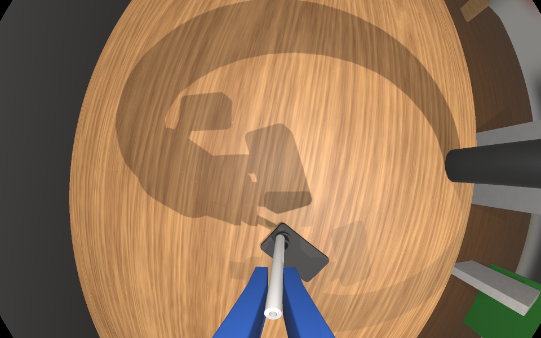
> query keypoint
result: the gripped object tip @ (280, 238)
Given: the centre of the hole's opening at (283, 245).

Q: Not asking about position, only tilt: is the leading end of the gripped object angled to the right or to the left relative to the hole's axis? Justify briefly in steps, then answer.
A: Leading end at (280, 238)
50 mm back along its center line: (277, 264)
If it were straight, that would be at (281, 264)
The difference has a component of 3.6 px to the left
At about 1.55 px/mm, that's 3.6 / 1.55 = 2.3 mm
Its back end leans asin(2.3 / 50) = 3° that way, so its leading end points to the right
So: right
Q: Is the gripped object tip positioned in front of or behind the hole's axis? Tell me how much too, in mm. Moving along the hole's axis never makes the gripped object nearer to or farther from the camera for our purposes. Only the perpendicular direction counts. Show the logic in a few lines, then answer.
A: Leading end at (280, 238), hole at (283, 245)
Gap along the axis ≈ 0.3 mm
Pushed straight in, it lands at (280, 238)
Its miss has a component of 7.7 px toward the viewer
Scale that way ≈ 1.02 px/mm
Offset = 7.7 / 1.02 = 7.5 mm
So: in front, 7.5 mm
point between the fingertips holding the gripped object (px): (275, 282)
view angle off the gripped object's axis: 21°
